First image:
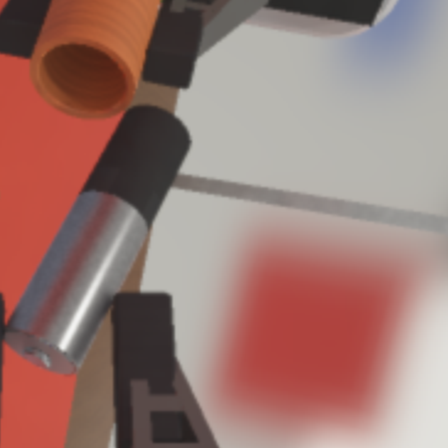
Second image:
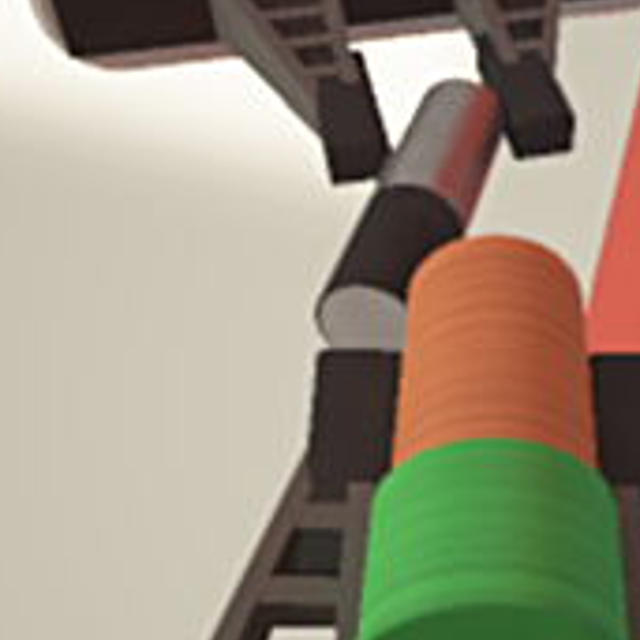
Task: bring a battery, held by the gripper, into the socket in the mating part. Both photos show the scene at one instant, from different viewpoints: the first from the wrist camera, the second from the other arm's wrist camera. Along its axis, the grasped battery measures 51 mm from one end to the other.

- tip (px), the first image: (156,132)
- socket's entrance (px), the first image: (81,81)
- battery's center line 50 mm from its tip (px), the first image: (38,353)
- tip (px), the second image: (369,328)
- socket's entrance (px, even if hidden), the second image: (496,304)
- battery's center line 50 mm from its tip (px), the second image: (461,118)
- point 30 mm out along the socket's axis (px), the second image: (497,158)
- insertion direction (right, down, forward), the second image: [-0.02, 0.73, -0.69]
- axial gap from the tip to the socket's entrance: 2.7 mm
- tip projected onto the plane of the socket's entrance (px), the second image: (367,343)
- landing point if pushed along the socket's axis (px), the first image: (159,121)
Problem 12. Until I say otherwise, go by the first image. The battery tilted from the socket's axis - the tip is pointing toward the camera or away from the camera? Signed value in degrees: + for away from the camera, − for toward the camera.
-2.2
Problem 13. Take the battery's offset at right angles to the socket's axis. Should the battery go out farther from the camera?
No
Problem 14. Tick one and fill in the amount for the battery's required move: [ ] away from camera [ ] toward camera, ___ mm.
Toward camera, 4.6 mm
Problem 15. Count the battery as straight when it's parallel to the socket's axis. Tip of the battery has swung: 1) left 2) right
2
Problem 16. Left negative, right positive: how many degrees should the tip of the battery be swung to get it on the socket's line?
-11.1°
